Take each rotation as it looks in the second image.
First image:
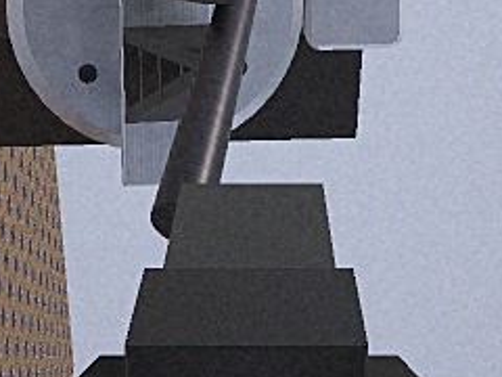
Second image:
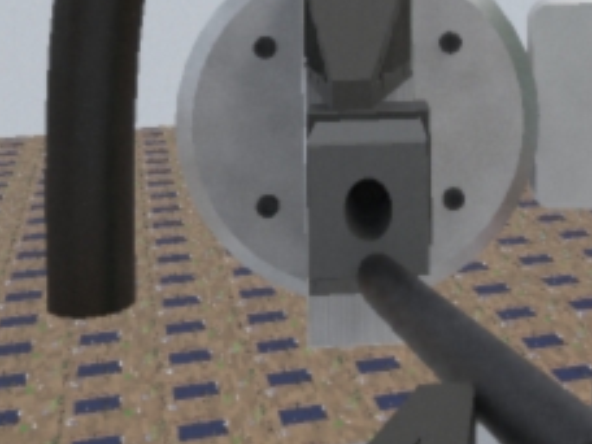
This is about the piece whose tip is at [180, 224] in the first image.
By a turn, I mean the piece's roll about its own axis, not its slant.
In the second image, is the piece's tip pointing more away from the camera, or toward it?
away
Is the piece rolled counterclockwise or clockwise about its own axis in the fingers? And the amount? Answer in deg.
counterclockwise, 28°
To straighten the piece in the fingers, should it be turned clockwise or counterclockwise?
clockwise
